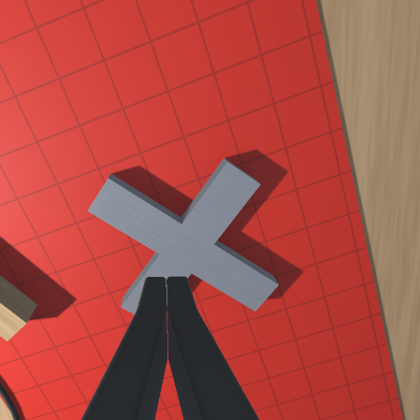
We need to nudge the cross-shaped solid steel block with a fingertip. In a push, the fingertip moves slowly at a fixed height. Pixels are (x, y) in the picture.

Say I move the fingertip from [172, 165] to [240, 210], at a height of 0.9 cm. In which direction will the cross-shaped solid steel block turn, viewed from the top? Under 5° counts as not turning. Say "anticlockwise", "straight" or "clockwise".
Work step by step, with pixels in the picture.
In the picture, it goes mostly right.
The center of mass is at [186, 245].
The push's line passes above the center of mass.
Pushing right, above the center of mass, turns it clockwise.
Answer: clockwise
